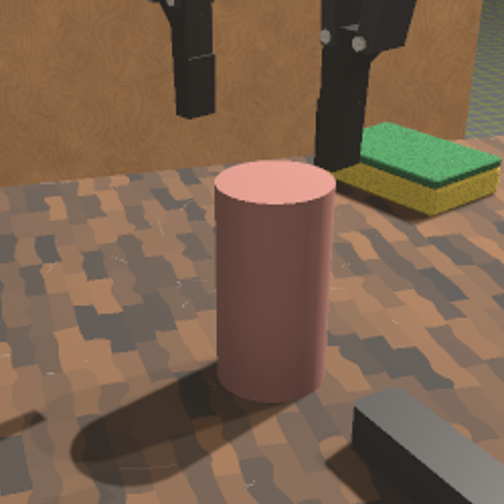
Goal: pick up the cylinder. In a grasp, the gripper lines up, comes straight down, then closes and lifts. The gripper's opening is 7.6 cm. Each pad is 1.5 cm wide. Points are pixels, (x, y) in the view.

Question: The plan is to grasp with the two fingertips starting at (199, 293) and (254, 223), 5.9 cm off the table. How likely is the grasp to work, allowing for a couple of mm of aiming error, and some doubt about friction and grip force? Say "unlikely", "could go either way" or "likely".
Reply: could go either way
